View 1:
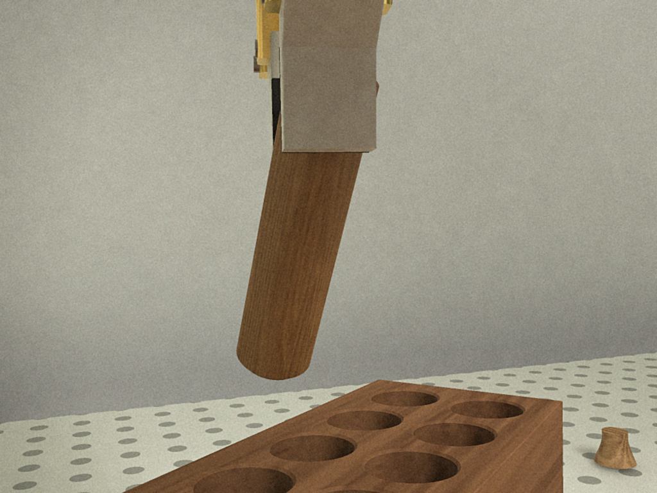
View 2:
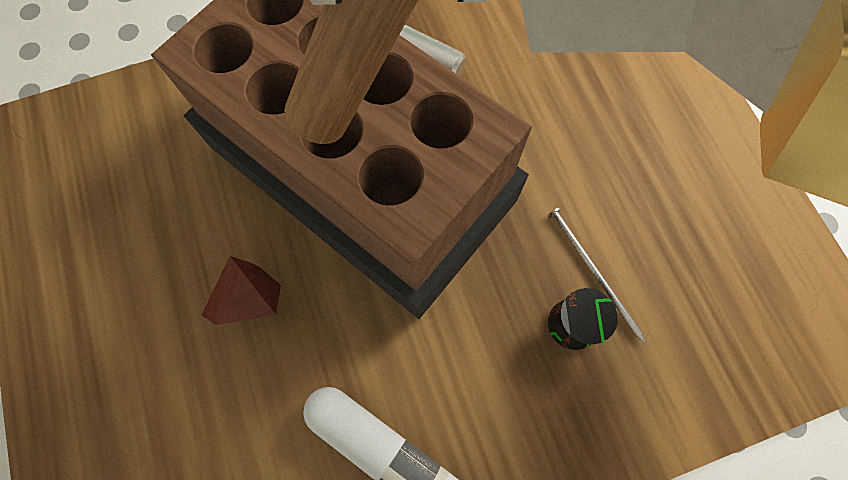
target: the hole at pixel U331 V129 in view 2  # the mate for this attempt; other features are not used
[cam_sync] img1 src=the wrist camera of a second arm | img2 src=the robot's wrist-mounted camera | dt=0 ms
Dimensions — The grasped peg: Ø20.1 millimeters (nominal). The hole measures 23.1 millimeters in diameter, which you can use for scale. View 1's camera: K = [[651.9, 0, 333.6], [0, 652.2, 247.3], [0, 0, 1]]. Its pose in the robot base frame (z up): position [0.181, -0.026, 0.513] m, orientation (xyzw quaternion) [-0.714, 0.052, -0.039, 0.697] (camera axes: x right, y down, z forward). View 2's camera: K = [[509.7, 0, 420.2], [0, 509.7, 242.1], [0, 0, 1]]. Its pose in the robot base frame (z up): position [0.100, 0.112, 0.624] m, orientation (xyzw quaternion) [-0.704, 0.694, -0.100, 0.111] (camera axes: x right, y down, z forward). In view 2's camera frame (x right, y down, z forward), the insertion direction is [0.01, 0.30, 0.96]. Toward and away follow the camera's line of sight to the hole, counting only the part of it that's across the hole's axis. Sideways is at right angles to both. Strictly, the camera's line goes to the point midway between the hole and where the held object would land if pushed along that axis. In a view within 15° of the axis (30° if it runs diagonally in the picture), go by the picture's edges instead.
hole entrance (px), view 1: x=312, y=445
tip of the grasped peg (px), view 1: x=272, y=360
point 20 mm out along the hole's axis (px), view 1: x=311, y=372
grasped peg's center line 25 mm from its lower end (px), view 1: x=289, y=282
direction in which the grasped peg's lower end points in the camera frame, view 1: [-0.21, 0.87, 0.45]
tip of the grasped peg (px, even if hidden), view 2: x=314, y=121
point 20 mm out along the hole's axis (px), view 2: x=320, y=99
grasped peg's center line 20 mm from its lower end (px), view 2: x=333, y=80
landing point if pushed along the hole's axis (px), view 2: x=327, y=154
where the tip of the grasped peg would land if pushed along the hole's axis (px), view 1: x=274, y=447
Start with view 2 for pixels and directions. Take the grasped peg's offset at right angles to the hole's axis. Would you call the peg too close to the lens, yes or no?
Yes
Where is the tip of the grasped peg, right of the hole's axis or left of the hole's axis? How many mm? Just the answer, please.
4.4 mm left
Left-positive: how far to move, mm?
-4.4 mm
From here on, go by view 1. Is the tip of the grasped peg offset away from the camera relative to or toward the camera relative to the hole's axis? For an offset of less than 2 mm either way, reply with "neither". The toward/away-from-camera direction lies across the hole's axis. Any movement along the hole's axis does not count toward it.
neither
